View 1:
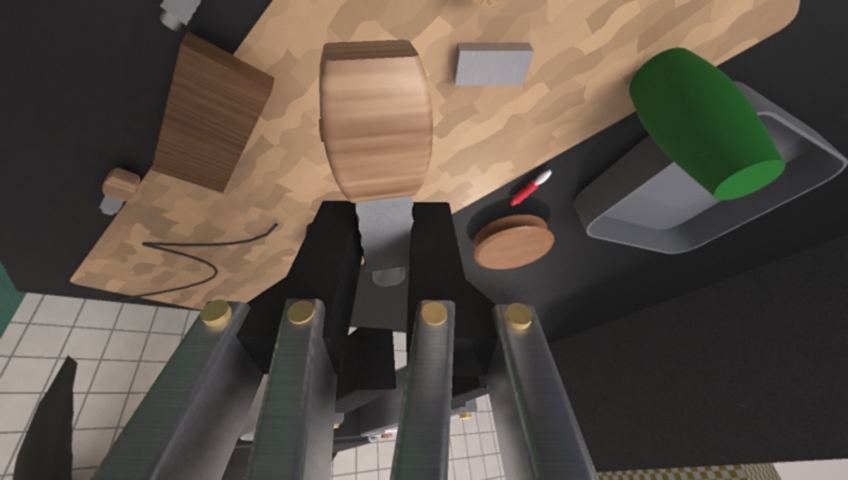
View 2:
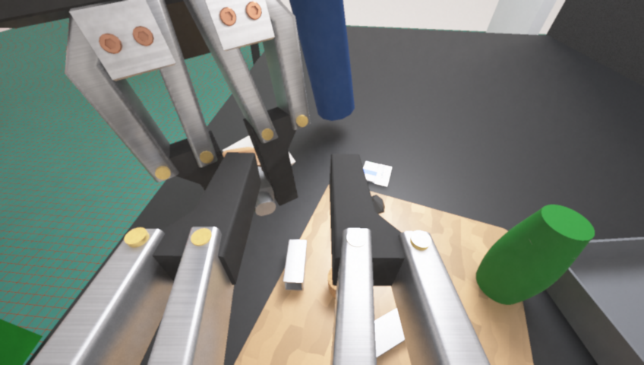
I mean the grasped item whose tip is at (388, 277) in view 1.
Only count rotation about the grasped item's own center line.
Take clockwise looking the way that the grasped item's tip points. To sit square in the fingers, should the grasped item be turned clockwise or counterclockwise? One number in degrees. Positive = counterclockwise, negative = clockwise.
-13
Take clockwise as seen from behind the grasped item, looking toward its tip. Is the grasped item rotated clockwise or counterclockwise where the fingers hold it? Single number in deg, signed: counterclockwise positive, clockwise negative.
13
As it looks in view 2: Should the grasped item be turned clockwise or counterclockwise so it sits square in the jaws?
Counterclockwise
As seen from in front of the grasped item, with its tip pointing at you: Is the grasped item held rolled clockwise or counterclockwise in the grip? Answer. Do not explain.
Clockwise
